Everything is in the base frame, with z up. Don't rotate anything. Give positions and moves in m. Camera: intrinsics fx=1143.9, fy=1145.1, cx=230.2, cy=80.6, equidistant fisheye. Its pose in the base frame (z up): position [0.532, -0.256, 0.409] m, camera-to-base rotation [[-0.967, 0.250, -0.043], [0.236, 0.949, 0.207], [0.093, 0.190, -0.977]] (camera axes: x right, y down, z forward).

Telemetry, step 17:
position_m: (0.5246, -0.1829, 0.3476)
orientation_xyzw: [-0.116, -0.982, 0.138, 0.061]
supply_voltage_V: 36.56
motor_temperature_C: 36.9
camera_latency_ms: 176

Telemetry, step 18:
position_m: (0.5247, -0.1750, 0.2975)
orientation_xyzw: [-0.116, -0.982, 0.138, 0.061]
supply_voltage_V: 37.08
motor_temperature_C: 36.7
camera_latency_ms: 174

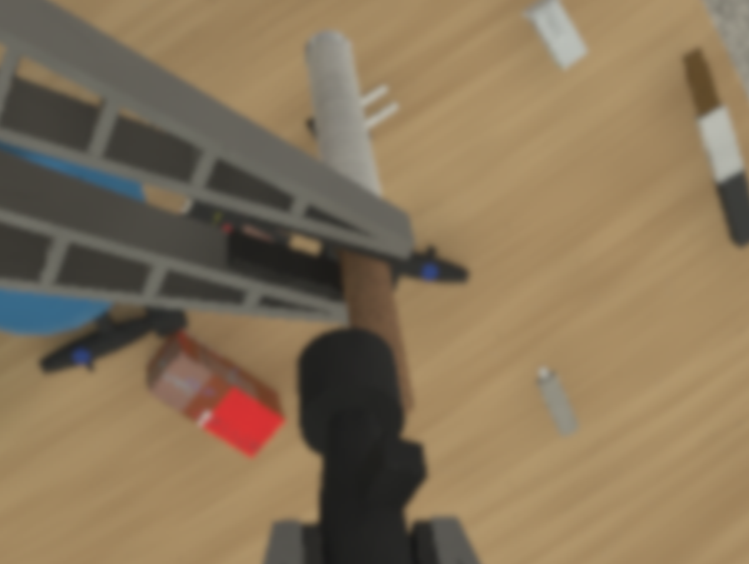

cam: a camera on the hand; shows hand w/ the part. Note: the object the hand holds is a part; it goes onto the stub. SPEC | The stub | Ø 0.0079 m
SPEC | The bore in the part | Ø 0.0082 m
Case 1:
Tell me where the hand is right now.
(0.5247, -0.1750, 0.2975)

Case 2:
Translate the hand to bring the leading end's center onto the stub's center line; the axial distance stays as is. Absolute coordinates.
(0.5201, -0.1655, 0.2957)

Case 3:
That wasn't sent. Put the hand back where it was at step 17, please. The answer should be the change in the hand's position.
(-0.0001, -0.0079, 0.0501)
